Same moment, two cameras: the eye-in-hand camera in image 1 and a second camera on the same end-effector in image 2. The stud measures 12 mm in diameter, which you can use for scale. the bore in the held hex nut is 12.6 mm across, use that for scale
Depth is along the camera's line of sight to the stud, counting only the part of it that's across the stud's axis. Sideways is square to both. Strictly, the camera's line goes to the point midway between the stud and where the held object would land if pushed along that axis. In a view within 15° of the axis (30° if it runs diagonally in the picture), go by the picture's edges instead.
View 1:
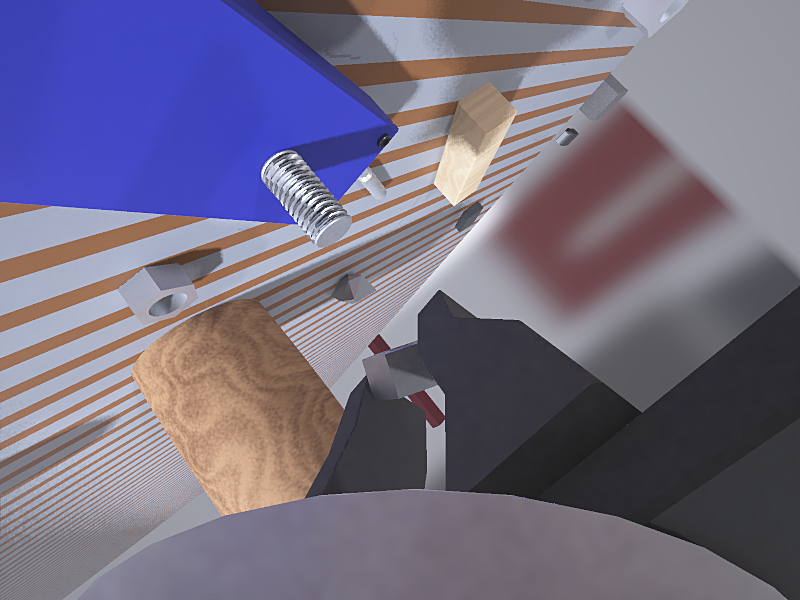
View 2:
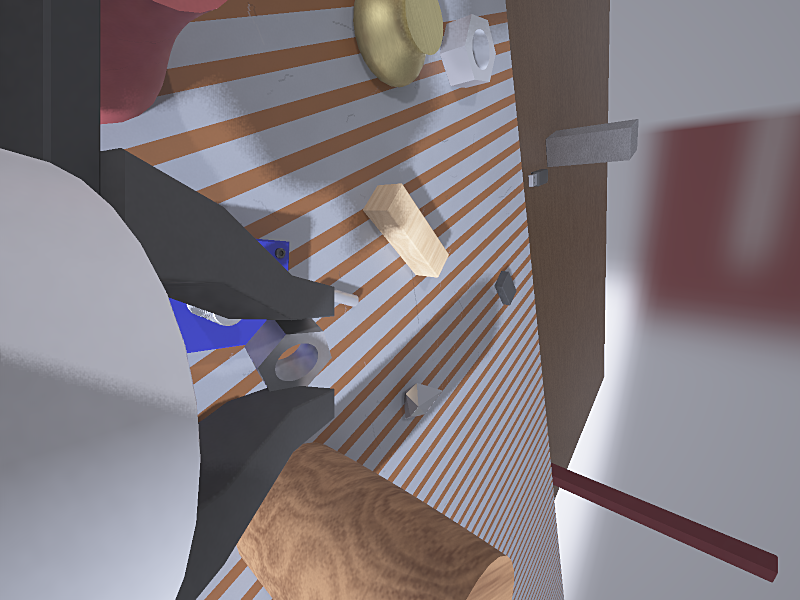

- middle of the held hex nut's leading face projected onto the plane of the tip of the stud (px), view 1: (324, 244)
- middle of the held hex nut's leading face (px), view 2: (282, 342)
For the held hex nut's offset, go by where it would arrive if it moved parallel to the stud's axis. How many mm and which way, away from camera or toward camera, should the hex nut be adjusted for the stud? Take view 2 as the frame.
1.8 mm toward the camera.
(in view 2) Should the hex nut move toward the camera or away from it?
toward
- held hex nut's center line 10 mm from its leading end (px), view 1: (418, 384)
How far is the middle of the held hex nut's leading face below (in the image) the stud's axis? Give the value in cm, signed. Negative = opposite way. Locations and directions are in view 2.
0.40
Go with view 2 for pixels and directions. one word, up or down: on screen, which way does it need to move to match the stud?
up
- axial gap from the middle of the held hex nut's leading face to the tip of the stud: 3.29 cm
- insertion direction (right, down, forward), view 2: [-0.76, -0.14, 0.63]
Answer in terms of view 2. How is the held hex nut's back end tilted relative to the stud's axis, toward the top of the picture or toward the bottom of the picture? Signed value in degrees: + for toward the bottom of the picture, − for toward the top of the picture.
21.1
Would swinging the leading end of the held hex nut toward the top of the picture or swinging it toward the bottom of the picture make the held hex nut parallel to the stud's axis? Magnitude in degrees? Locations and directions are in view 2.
down, 21.1°
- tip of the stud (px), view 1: (334, 233)
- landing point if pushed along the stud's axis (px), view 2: (229, 322)
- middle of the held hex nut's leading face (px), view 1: (405, 345)
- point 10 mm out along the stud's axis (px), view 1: (359, 262)
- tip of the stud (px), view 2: (230, 309)
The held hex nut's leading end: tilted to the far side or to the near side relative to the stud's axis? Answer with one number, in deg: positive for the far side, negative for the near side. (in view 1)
-2.8
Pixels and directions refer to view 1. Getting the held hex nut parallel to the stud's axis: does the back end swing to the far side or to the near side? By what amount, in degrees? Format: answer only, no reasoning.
near side, 2.8°
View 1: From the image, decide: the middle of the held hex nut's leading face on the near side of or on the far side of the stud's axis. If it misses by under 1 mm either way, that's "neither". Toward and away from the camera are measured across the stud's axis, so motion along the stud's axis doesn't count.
far side
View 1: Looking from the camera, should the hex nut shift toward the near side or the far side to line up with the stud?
Near side
